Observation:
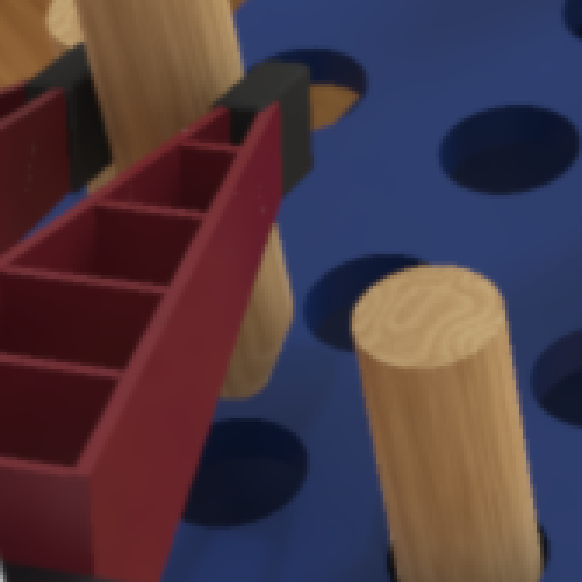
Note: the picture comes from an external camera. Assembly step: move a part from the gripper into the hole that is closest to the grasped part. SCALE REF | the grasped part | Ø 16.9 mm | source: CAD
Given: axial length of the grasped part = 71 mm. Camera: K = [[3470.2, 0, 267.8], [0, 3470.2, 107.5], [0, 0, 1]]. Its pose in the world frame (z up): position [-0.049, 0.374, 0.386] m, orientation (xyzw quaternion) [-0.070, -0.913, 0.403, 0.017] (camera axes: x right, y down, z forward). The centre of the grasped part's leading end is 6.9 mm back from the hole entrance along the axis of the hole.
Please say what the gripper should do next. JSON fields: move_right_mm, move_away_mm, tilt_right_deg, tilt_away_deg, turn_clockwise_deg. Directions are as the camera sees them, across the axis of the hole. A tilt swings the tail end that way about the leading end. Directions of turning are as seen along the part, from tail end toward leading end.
{"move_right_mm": -3.3, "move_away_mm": -8.9, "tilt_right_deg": 1, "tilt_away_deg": 1, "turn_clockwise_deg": 0}
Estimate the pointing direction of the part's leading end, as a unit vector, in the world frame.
[-0.13, 0.08, -0.99]
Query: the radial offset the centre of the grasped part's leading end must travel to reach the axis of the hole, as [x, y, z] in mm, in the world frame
[3.1, 8.9, 0.5]
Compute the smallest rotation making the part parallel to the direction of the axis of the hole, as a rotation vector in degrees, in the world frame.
[1, -1, 0]
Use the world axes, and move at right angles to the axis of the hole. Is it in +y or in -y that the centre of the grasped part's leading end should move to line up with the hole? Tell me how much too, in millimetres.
+y, 9 mm
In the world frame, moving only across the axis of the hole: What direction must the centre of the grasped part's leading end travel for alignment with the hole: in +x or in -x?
+x
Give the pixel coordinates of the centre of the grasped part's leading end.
[238, 377]
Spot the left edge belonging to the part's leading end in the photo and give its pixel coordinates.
[207, 384]
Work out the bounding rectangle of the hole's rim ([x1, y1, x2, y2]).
[154, 417, 308, 527]
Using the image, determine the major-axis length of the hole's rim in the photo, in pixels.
156 px
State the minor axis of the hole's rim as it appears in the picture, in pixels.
107 px
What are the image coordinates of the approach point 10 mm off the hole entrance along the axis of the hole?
[218, 412]
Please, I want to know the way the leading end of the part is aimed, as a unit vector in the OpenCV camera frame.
[0.16, 0.77, 0.62]
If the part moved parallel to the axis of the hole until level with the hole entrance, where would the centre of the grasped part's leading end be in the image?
[247, 418]
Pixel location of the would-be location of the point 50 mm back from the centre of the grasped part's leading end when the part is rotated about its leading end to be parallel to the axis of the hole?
[169, 54]
